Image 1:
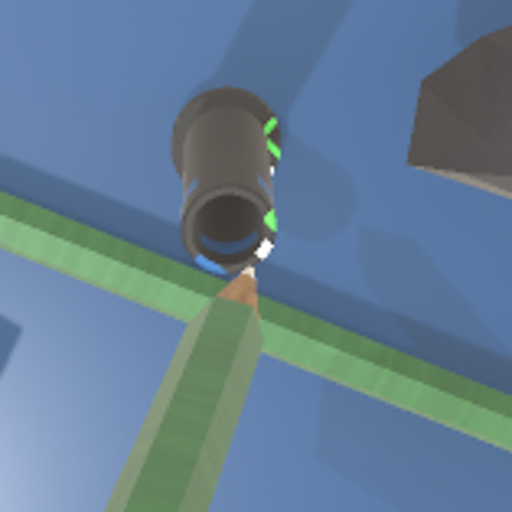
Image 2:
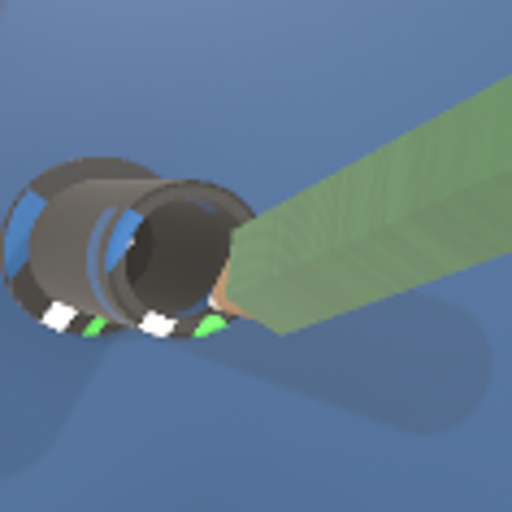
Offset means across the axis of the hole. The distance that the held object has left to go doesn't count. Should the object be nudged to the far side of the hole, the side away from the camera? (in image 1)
No
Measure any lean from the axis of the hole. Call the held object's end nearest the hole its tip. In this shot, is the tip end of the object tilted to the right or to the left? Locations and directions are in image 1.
It's tilted to the right.
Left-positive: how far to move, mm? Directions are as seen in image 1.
2.4 mm
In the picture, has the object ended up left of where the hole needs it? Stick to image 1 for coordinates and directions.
No
